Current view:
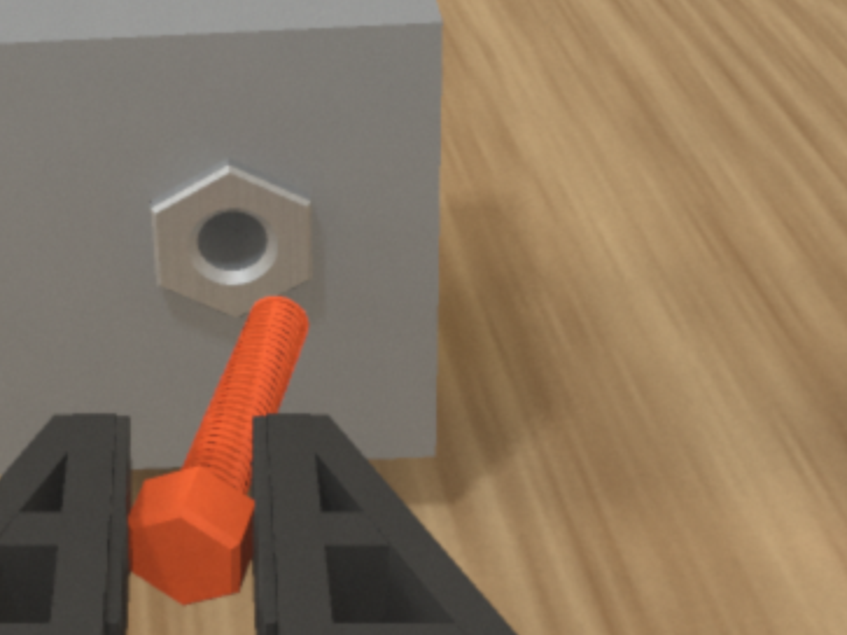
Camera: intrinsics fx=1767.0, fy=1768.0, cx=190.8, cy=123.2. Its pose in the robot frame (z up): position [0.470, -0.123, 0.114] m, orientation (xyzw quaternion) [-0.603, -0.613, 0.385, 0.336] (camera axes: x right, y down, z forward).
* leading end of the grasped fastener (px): [279, 320]
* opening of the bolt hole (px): [232, 246]
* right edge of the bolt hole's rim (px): [268, 244]
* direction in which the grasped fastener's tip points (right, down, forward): [0.28, -0.48, 0.83]
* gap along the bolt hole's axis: 11.5 mm
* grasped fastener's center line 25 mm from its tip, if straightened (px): [296, 534]
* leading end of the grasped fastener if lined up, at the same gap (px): [235, 324]
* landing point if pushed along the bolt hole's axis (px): [273, 242]

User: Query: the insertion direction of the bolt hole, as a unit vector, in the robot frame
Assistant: [-1.00, -0.05, 0.00]

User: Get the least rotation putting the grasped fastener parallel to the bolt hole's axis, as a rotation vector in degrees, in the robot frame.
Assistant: [0, -1, 16]

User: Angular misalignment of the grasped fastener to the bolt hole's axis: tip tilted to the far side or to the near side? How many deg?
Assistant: 0°

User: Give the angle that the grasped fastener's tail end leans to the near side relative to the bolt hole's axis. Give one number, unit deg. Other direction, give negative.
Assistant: 0

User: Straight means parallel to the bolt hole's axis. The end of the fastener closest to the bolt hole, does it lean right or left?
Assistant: It leans right.

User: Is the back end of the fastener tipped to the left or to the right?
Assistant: left

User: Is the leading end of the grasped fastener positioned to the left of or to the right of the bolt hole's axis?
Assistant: right

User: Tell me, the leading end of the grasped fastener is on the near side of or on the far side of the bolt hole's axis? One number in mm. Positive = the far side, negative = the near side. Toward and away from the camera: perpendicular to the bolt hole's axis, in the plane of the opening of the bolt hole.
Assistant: -0.2

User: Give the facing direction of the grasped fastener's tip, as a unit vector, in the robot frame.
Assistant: [-0.97, 0.23, 0.01]
